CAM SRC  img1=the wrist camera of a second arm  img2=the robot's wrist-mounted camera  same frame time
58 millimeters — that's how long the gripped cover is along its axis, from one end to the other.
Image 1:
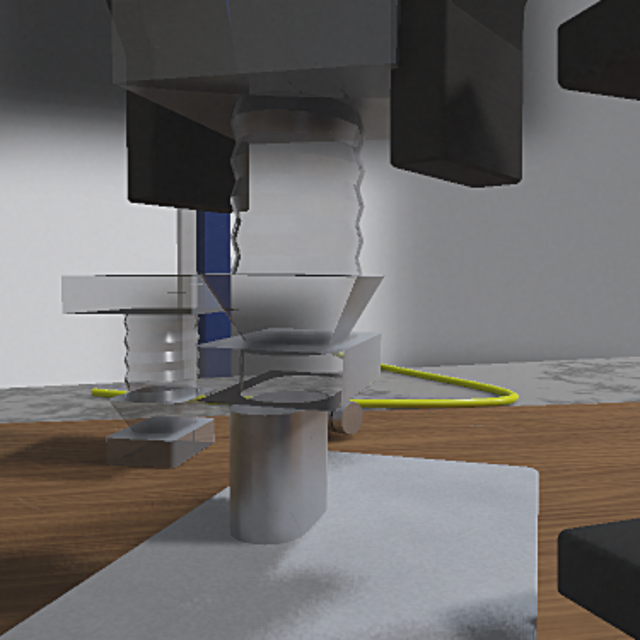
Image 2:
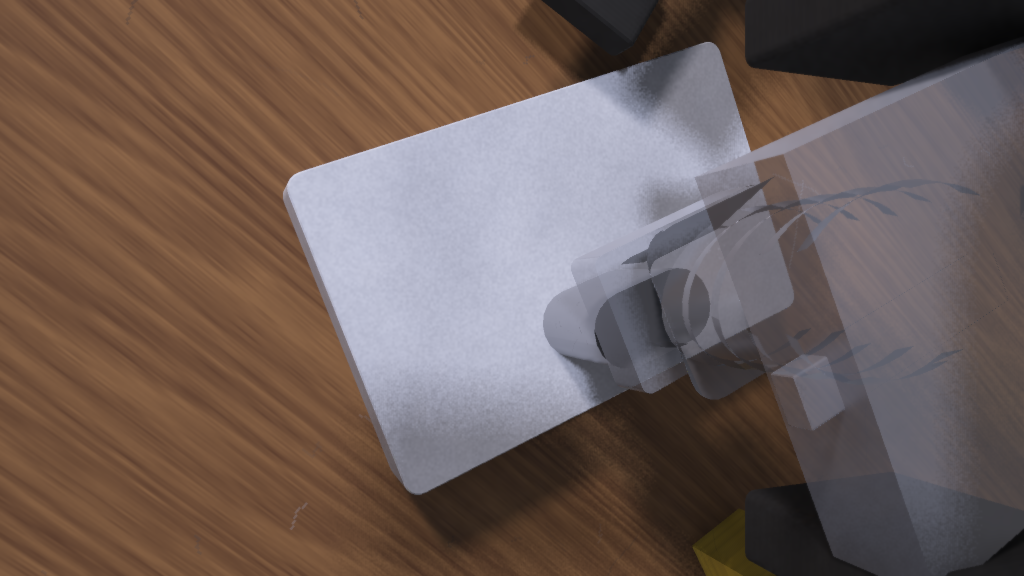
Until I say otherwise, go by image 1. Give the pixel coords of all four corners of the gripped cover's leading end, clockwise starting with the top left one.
(191, 401), (270, 369), (381, 376), (335, 412)

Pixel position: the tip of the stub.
(280, 401)

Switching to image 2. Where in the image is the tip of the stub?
(654, 317)

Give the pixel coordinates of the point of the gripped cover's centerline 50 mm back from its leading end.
(949, 278)

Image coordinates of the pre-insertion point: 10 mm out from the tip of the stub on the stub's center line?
(688, 320)

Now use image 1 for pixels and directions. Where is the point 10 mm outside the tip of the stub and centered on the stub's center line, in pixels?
(280, 346)

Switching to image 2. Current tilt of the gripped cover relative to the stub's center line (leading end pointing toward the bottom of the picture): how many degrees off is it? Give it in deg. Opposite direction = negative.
1

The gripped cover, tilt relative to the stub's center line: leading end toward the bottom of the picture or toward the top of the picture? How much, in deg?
Down, 1°

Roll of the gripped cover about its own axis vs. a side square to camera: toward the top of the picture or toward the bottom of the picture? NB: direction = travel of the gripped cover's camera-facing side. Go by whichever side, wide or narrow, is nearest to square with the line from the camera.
Down

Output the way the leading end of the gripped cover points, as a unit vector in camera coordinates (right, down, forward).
[-0.37, 0.03, 0.93]

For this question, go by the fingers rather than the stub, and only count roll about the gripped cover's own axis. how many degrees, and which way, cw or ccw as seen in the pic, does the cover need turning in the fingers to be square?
23° cw

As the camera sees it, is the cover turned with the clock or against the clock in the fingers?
against

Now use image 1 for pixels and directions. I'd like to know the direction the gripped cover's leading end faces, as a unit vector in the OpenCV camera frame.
[-0.02, 1.00, 0.06]

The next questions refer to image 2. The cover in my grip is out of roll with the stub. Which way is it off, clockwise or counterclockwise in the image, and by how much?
Counterclockwise, by 2°.

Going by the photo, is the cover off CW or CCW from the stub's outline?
It's off 2° CCW.

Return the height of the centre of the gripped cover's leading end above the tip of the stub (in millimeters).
3 mm

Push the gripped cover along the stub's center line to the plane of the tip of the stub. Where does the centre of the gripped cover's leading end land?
(661, 286)

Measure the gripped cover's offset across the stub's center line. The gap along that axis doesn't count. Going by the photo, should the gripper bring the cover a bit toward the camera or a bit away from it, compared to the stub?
A bit toward the camera, 1 mm.

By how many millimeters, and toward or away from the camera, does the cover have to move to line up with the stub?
1 mm toward the camera.

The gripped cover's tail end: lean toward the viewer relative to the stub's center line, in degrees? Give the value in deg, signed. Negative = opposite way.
0

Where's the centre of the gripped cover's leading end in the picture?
(672, 286)

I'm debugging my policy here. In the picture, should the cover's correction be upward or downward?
Downward

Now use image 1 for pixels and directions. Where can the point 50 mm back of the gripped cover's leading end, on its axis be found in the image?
(301, 95)

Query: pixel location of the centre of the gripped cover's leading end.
(297, 387)

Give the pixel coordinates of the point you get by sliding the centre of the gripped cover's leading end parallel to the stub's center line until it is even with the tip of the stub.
(297, 406)

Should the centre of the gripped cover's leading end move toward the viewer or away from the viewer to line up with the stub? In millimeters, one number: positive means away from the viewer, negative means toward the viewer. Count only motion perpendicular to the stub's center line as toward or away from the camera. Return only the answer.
5

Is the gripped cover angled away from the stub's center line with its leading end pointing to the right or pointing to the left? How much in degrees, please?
Left, 1°
